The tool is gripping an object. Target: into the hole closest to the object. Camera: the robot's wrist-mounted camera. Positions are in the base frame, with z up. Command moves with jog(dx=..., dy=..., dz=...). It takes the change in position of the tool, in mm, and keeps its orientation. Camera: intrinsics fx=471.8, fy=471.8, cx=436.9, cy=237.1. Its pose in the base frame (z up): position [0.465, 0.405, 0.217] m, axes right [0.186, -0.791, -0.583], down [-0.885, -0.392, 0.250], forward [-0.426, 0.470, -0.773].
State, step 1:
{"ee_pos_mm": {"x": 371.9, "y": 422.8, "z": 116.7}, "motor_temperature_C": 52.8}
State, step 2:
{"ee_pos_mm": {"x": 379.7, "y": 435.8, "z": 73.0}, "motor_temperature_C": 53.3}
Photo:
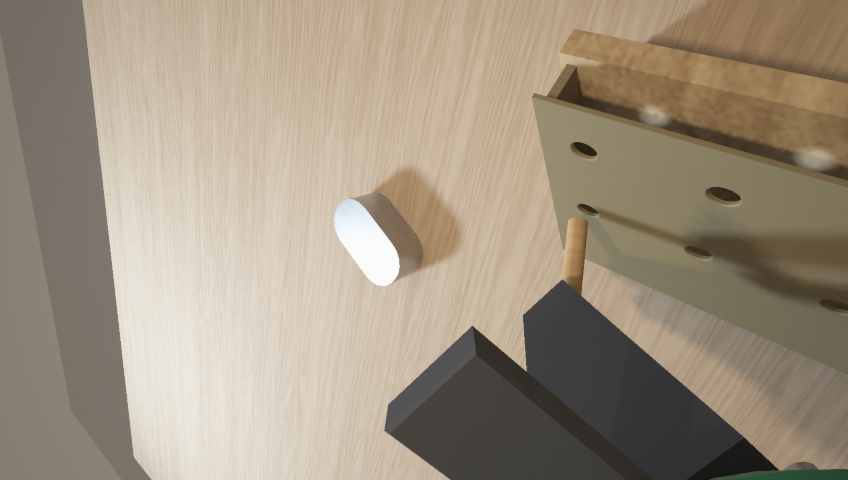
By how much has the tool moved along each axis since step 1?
{"x": 7.8, "y": 13.0, "z": -43.7}
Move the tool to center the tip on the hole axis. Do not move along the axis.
jog(dx=-0.9, dy=-0.8, dz=-0.9)
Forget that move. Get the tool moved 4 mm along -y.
jog(dx=0.0, dy=-4.0, dz=0.0)
